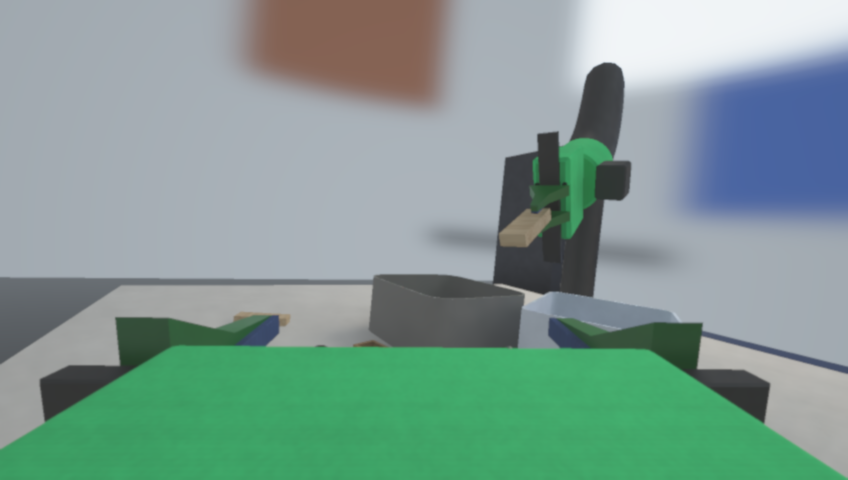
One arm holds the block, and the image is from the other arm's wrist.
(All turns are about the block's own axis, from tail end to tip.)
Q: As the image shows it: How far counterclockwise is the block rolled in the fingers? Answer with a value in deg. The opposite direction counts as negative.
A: 4
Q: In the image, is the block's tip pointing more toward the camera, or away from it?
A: Toward
